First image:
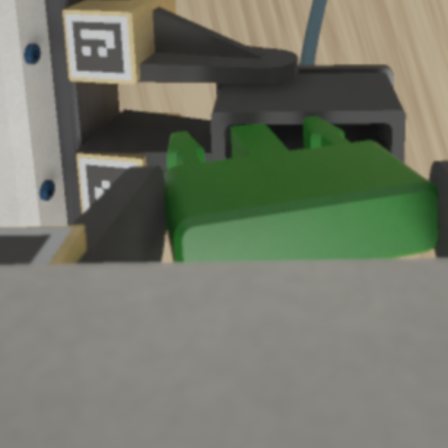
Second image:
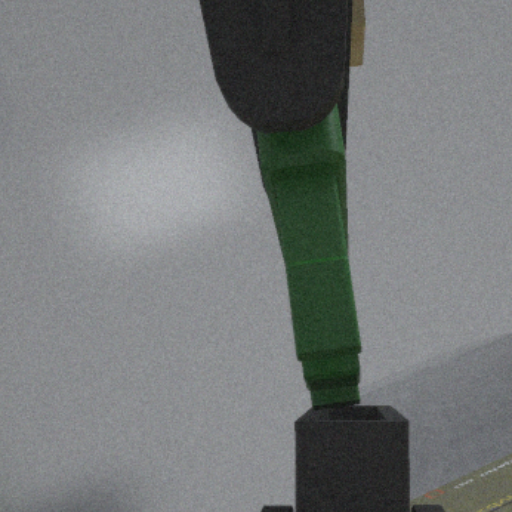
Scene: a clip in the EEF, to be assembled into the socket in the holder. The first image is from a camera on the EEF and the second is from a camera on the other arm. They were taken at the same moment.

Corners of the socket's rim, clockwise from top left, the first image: (223, 124), (392, 122), (391, 162), (225, 163)
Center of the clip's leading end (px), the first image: (247, 142)
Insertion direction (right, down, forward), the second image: [0.00, 1.00, -0.03]
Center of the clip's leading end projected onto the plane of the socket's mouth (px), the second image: (333, 417)
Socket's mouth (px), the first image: (308, 143)
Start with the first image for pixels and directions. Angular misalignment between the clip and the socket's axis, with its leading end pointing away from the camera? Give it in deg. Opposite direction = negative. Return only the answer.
+9
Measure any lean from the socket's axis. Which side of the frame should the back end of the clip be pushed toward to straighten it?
Left
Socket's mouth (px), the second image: (351, 411)
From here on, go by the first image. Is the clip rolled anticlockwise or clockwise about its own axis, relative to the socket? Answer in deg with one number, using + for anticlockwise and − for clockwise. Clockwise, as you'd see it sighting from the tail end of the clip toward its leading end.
+1
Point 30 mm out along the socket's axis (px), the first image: (314, 221)
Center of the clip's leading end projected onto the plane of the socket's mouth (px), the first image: (249, 132)
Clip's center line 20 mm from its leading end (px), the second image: (315, 253)
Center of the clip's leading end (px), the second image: (333, 383)
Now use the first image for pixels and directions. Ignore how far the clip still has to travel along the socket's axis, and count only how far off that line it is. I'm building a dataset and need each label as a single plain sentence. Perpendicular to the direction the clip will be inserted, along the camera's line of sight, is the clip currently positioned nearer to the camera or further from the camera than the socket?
It is positioned nearer to the camera.
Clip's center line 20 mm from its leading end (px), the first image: (271, 175)
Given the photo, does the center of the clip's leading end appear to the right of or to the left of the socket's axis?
Left
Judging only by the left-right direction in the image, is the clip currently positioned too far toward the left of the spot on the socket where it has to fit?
Yes
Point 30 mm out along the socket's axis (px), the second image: (351, 223)
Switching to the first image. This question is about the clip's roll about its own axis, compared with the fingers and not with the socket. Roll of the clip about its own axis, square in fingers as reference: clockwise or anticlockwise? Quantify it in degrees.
1° anticlockwise
